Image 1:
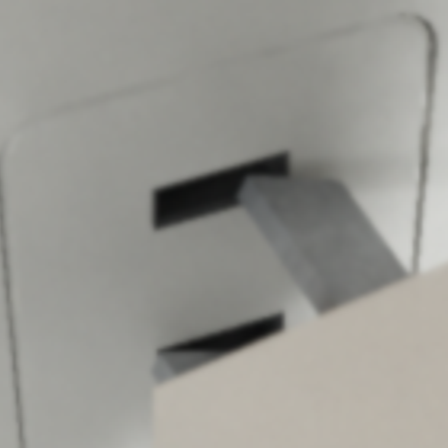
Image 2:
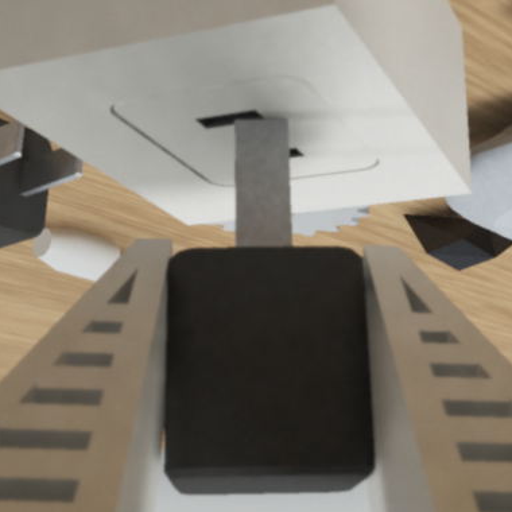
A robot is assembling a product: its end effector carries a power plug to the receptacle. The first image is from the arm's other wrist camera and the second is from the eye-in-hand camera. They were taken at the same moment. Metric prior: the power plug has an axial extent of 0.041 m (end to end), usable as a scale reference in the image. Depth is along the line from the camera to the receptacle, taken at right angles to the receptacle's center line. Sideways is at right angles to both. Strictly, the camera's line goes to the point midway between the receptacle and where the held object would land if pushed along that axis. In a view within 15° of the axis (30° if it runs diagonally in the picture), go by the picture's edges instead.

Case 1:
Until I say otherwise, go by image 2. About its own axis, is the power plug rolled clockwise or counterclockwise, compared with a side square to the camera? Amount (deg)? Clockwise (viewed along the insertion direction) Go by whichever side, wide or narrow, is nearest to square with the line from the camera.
clockwise, 2 degrees

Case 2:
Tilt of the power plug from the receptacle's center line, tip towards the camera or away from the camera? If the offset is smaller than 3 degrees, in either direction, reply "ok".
ok

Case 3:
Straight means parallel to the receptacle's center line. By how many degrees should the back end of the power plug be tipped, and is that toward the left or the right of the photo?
3°, toward the left.

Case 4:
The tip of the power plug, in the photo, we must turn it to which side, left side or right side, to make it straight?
right

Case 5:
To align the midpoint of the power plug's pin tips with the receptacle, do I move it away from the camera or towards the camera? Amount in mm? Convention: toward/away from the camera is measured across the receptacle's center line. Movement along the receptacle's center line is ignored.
0 mm

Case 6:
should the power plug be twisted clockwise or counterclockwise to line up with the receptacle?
counterclockwise

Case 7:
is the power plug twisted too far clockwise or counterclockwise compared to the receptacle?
clockwise
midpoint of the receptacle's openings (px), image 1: (221, 272)
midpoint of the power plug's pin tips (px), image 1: (241, 273)
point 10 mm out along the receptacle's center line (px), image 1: (292, 396)
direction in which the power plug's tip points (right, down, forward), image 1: [-0.39, -0.67, 0.63]
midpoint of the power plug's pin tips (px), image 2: (259, 140)
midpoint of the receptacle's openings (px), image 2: (252, 138)
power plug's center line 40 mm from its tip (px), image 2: (267, 480)
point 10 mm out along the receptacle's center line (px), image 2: (249, 215)
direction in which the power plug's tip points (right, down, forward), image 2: [-0.02, -0.92, 0.40]
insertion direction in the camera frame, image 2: [0.03, -0.92, 0.38]
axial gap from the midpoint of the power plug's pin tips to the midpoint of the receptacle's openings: 0 mm
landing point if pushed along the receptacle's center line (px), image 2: (260, 137)
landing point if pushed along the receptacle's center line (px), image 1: (238, 268)
